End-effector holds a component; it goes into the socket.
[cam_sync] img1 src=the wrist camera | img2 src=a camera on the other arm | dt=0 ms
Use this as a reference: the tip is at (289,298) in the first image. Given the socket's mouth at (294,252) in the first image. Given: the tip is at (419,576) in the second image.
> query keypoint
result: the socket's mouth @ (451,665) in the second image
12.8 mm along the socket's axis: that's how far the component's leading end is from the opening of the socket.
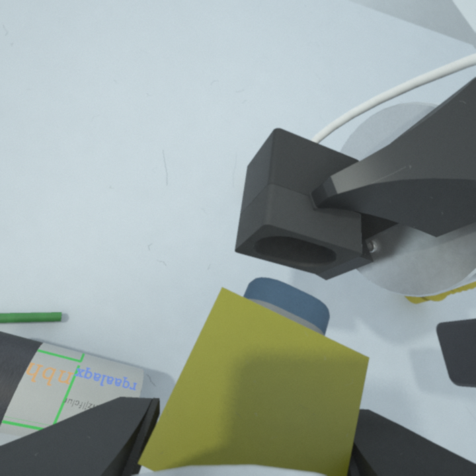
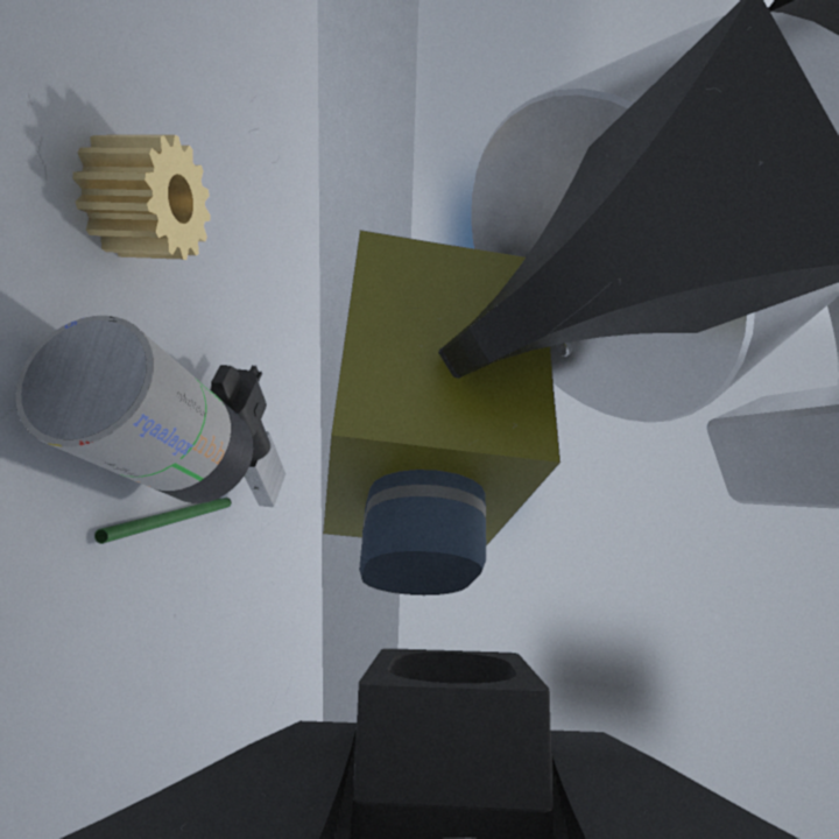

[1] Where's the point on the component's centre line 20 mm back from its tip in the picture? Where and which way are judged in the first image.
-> (266,362)

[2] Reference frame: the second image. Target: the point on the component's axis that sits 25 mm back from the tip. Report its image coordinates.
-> (425,432)

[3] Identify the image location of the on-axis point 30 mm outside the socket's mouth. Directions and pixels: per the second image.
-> (453,466)

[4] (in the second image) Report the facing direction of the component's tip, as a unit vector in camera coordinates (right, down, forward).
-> [-0.04, 0.86, -0.51]

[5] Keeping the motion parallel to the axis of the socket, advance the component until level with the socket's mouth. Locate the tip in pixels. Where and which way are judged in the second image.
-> (417,666)

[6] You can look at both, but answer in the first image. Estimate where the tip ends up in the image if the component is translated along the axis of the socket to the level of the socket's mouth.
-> (291,259)

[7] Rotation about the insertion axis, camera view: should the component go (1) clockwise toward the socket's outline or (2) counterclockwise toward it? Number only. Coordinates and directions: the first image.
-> 1

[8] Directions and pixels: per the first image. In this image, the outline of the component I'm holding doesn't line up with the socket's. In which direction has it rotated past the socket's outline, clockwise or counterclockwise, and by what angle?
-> Counterclockwise, 11°.

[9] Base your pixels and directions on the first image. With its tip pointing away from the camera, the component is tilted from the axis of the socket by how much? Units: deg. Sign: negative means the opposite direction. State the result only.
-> 9

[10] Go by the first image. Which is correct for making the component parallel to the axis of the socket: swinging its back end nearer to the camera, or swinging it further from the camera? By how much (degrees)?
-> 9 deg further

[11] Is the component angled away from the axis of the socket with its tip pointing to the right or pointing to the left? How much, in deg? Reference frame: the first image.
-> 14 deg right

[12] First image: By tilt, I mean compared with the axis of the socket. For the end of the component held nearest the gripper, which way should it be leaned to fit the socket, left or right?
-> right

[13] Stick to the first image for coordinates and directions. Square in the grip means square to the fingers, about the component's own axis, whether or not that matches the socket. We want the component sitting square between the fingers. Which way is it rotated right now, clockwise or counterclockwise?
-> Right now it's rotated clockwise, by 12°.

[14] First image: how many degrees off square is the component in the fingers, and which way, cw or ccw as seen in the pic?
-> 12° cw

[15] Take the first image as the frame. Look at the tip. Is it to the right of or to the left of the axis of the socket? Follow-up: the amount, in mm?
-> 0.9 mm left

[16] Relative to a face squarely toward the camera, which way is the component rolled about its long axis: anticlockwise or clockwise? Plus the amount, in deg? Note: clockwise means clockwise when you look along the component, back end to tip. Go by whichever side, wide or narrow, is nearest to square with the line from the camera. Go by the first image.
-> 12 deg clockwise

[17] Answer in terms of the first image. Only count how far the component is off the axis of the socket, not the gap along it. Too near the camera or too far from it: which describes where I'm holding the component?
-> Too far from it.

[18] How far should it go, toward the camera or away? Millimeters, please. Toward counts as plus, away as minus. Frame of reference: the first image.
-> +5.2 mm

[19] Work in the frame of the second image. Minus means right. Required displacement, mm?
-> -5.0 mm
